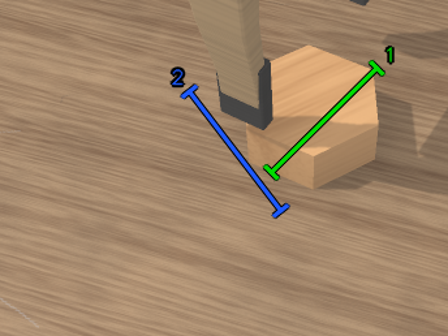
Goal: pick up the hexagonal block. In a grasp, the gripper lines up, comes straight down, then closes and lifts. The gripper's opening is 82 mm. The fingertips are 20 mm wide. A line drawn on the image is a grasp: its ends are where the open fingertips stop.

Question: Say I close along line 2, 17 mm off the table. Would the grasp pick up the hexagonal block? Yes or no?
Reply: No
